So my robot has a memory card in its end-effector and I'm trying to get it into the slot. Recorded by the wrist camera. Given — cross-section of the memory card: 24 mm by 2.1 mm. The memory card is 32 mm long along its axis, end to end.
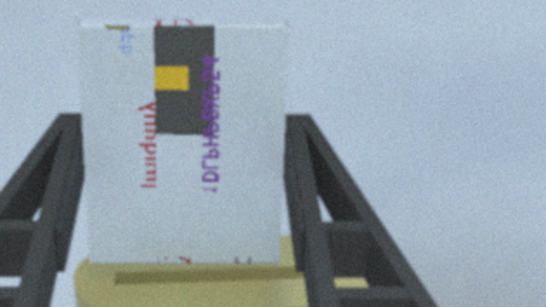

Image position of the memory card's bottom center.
(184, 259)

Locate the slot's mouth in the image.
(212, 274)

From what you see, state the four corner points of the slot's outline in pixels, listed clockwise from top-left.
(116, 271), (307, 265), (309, 277), (114, 284)

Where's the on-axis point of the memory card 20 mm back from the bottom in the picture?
(183, 117)

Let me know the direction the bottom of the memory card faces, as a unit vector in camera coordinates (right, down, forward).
[-0.01, 0.89, 0.45]

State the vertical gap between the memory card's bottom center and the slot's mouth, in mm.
2

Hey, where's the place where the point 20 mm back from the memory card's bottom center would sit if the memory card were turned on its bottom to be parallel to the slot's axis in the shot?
(176, 118)

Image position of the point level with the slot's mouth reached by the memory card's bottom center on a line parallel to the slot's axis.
(185, 272)

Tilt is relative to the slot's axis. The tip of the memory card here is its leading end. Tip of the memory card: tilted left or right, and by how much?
Left by 2°

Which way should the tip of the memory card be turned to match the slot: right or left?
Right

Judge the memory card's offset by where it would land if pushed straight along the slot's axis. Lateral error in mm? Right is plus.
-3 mm

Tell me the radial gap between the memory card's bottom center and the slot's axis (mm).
4
